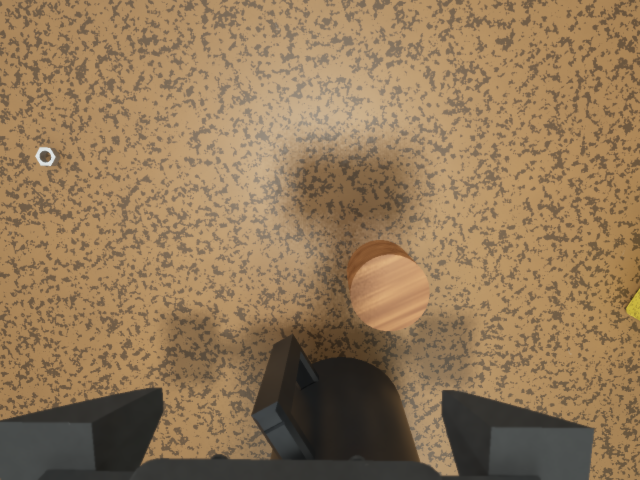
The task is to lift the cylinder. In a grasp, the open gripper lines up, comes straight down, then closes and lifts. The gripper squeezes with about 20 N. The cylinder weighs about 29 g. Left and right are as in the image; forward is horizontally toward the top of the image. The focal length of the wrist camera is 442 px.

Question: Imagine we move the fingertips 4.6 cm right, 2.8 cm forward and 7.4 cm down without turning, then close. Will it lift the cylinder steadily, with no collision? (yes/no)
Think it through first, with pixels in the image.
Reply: Open fingertips: (301, 276) and (498, 277)
Their height above the table: 2.2 cm
Way in: clear.
The fingers overlap it by 2.2 cm from their tips.
Width at the pads: 3.6 cm
Once gripped, the pads press on it head-on.
Weight: about 29 g
Center of mass: (384, 281), 0.2 cm horizontally from the middle of where it's gripped
The pads can hold that.
Answer: yes

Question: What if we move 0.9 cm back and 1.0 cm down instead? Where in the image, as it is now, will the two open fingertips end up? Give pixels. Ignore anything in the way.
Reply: (173, 406) and (434, 408)

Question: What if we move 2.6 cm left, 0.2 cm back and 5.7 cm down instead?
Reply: (154, 342) and (359, 344)

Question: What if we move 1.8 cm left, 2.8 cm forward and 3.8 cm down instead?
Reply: (151, 296) and (381, 298)

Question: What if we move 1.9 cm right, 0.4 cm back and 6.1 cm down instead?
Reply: (246, 344) and (449, 345)
